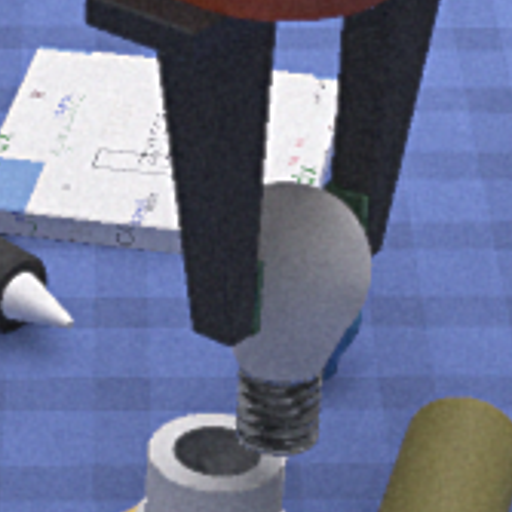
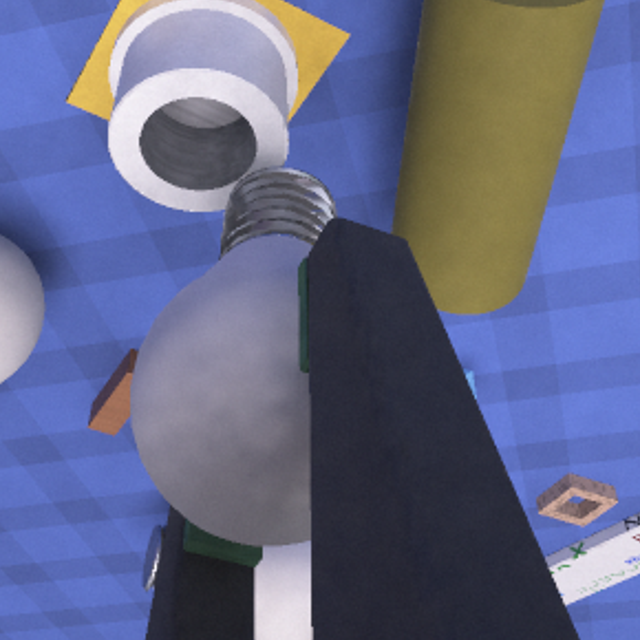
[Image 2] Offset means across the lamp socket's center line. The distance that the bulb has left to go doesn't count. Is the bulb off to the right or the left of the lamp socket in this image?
The right
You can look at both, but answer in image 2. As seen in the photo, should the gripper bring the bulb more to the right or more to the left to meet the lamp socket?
It should bring it more to the left.
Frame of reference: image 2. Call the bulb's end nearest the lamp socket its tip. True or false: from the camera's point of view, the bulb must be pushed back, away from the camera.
False
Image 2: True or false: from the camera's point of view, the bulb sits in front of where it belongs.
False
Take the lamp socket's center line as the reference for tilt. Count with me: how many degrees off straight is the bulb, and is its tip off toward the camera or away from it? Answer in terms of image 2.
4 degrees, away from the camera.
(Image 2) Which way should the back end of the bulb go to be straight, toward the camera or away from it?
Away from the camera, by 4°.
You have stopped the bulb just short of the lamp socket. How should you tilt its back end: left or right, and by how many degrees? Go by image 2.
Right, 3°
